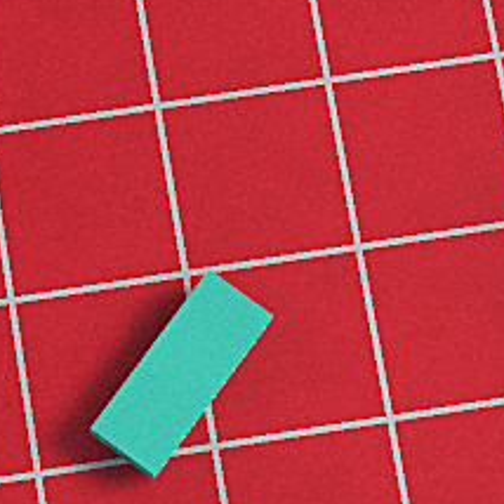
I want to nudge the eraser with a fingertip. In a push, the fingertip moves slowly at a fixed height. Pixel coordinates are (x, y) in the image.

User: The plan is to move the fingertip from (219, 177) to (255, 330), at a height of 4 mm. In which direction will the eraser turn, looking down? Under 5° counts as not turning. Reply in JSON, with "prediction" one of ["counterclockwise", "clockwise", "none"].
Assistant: {"prediction": "clockwise"}
